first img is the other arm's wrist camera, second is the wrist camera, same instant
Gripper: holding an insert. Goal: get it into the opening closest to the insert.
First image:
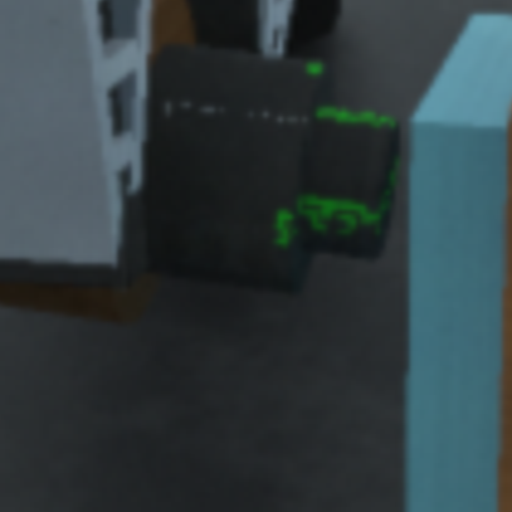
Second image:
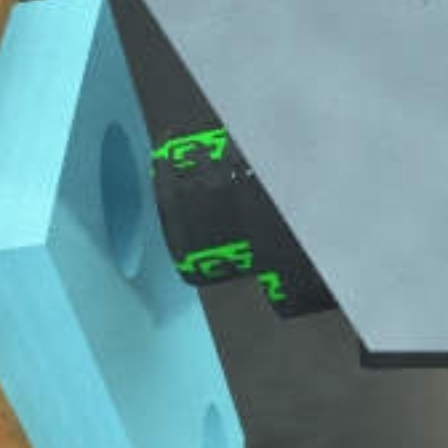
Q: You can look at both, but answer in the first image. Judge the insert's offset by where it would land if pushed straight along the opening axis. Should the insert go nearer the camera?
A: Yes
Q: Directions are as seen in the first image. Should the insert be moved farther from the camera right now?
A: No
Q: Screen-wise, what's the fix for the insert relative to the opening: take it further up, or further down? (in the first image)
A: Take it further down on the screen.
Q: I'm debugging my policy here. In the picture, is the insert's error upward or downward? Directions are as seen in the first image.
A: Upward
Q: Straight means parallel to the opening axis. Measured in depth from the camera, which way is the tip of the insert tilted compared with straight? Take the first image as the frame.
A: Away from the camera
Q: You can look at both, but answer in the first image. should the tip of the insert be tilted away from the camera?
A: no
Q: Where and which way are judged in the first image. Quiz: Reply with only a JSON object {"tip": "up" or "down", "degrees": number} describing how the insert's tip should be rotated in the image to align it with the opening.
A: {"tip": "up", "degrees": 3}
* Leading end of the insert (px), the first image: [389, 189]
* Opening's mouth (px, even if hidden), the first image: [437, 213]
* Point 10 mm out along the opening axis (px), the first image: [348, 205]
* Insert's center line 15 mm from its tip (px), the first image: [259, 171]
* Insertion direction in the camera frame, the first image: [0.97, 0.07, -0.22]
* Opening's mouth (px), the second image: [122, 199]
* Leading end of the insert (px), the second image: [175, 211]
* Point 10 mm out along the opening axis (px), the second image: [216, 187]
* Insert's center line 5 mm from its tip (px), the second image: [223, 200]
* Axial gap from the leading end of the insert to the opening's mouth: 6.2 mm
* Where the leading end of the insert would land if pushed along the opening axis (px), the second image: [116, 218]
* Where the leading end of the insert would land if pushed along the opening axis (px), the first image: [443, 194]
